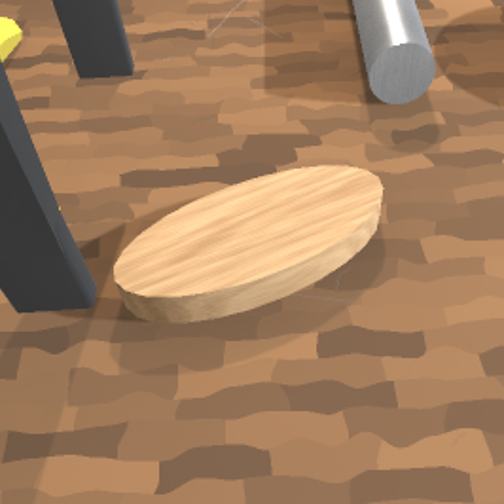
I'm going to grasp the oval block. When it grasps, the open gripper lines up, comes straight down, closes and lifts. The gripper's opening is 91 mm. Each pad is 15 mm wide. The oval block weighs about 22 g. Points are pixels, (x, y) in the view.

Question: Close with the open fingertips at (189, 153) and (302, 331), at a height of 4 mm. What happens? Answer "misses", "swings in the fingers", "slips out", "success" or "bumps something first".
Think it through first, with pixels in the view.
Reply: Way in: clear.
The fingers overlap it by 9 mm from their tips.
Width at the pads: 39 mm
Once gripped, the pads press on it head-on.
Weight: about 22 g
Center of mass: (256, 239), 3 mm horizontally from the middle of where it's gripped
The pads can hold that.
Answer: success
